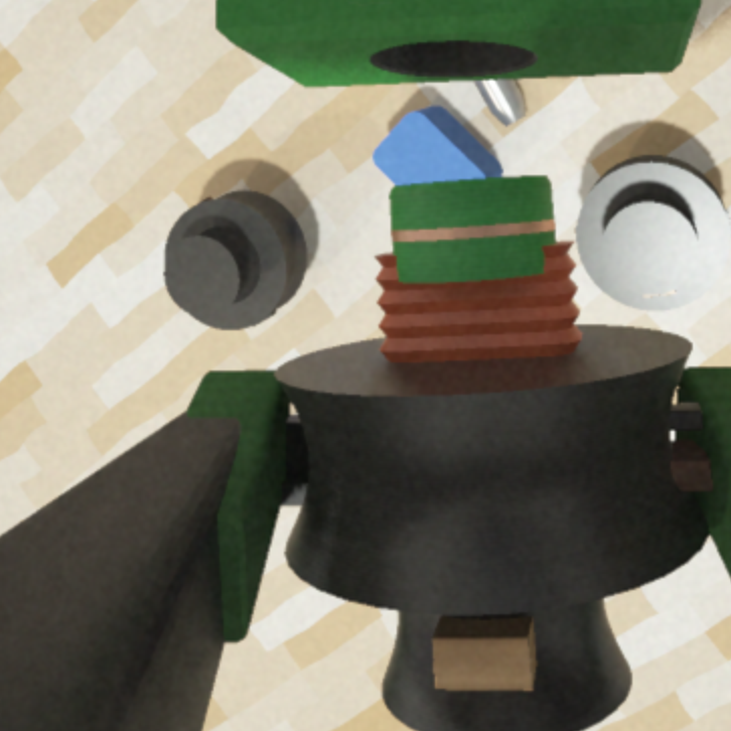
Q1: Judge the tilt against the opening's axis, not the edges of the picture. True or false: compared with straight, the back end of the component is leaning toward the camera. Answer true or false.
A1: false
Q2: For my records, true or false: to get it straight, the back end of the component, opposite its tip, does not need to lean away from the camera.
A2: True
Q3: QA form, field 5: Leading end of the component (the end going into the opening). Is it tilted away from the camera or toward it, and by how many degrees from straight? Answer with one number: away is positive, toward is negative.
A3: -4.0°
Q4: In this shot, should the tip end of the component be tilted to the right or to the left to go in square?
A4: It should be tilted to the right.
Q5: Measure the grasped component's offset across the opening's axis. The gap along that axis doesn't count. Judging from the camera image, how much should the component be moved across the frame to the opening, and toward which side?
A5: 1.8 mm toward the left
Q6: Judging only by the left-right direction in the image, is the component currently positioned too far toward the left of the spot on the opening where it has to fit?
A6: No
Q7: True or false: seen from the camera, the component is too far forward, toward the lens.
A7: True
